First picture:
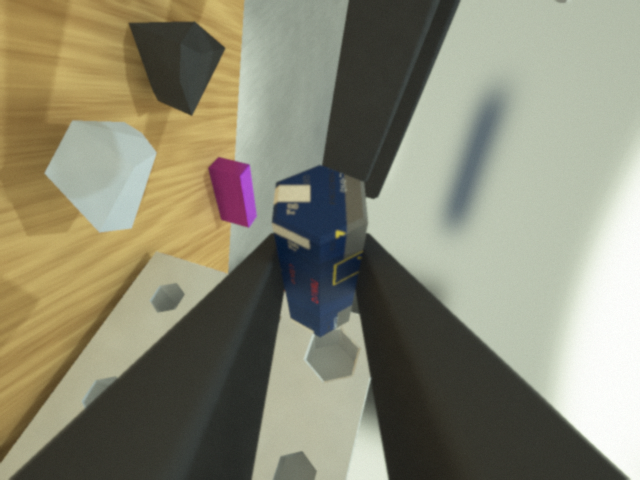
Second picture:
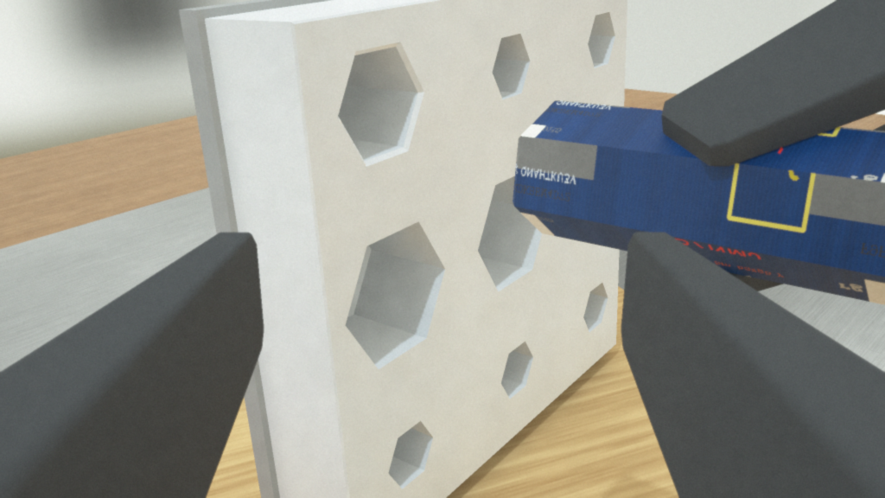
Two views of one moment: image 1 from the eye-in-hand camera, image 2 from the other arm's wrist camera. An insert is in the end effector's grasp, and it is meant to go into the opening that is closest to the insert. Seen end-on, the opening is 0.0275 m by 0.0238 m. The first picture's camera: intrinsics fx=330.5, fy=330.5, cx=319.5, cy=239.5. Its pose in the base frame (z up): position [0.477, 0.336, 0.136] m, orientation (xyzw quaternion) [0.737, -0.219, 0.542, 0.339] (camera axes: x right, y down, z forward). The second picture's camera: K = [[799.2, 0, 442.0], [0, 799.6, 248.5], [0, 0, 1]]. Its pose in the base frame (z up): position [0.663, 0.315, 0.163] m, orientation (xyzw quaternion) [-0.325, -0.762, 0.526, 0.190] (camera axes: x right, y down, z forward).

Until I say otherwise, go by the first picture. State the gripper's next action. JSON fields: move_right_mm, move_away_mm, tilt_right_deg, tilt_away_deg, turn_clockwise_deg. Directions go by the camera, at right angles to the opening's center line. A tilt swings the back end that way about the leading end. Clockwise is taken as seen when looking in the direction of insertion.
{"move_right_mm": 6.7, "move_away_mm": -5.7, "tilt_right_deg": 0, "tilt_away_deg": 0, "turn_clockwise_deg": 19}
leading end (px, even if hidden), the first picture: (320, 306)
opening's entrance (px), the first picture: (332, 353)
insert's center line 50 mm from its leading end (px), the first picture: (320, 234)
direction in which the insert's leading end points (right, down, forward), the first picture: [0.00, 0.57, 0.82]
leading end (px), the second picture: (543, 167)
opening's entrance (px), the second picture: (383, 104)
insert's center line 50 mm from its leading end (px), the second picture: (812, 208)
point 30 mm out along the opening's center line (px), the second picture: (491, 116)
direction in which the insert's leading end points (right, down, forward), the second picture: [-0.79, -0.19, 0.58]
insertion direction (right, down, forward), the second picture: [-0.79, -0.19, 0.58]
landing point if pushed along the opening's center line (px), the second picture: (375, 141)
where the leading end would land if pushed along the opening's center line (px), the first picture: (320, 341)
